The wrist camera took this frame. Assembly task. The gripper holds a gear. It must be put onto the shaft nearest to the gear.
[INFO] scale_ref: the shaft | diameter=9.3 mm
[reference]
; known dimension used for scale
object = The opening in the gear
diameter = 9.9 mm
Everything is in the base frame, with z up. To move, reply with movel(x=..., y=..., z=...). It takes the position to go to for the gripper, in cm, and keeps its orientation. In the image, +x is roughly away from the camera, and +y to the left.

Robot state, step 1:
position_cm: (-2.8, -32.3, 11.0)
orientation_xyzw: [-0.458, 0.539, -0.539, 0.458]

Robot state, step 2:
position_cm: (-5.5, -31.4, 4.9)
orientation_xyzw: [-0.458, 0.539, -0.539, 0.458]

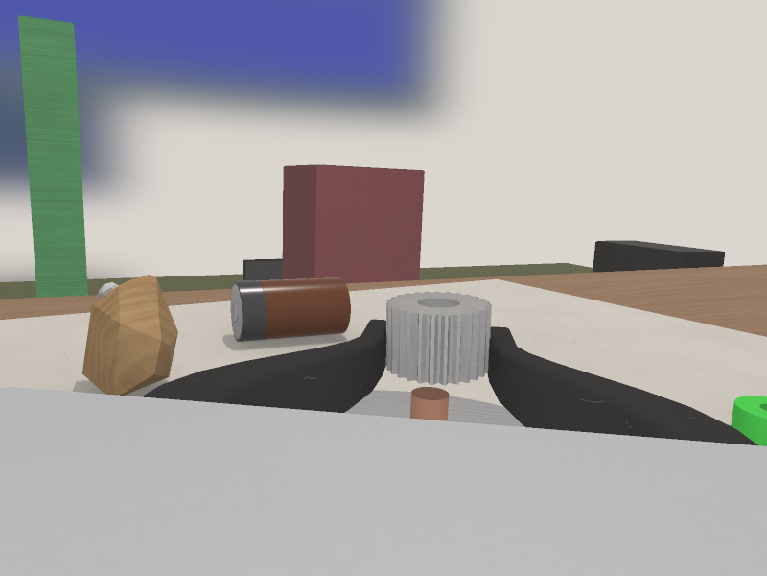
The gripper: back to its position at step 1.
movel(x=-2.8, y=-32.3, z=11.0)
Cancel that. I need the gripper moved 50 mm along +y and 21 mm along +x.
movel(x=-3.4, y=-26.4, z=4.9)
